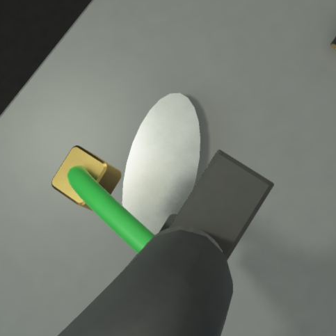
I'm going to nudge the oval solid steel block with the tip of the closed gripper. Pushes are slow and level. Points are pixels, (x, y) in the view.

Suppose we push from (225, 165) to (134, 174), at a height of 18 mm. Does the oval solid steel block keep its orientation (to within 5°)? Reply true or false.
true
